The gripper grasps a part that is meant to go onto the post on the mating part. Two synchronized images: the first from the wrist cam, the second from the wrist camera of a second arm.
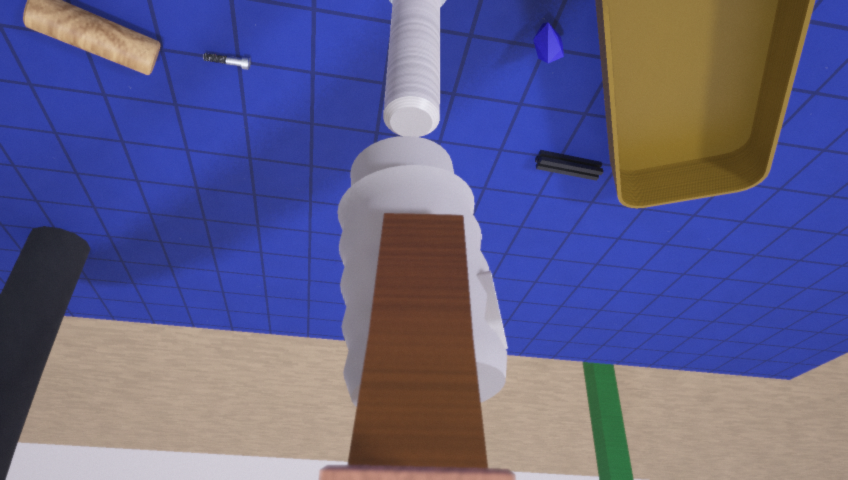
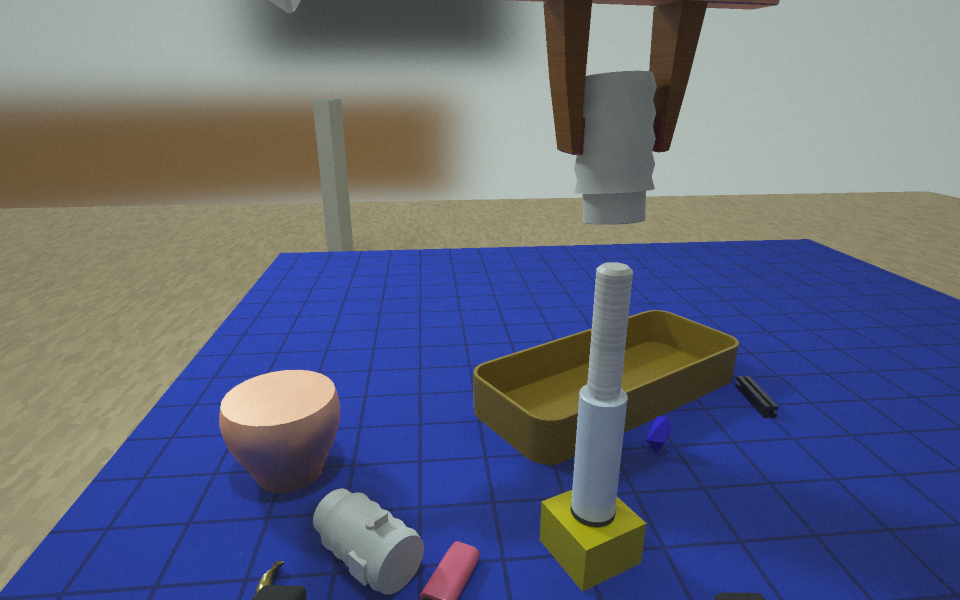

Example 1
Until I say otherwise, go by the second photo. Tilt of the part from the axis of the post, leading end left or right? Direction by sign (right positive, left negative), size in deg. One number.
5
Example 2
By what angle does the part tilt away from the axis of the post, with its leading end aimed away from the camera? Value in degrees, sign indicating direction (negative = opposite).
-6
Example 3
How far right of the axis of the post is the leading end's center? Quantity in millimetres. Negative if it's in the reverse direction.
-2
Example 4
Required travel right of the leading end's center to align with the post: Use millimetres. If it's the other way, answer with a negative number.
2
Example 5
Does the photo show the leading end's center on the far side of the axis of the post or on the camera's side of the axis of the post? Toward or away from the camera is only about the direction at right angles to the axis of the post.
camera's side
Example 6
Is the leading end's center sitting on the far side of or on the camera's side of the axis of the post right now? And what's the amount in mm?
camera's side, 3 mm
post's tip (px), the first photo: [411, 122]
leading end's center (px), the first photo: [401, 172]
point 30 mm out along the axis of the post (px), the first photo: [407, 209]
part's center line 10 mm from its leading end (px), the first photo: [405, 203]
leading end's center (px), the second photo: [613, 220]
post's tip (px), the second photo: [615, 266]
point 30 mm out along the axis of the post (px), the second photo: [621, 198]
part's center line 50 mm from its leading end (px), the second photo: [613, 96]
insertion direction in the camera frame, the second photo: [0.00, 0.93, 0.36]
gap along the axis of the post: 21 mm
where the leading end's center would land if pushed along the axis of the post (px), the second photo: [609, 267]
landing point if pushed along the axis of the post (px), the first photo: [404, 113]
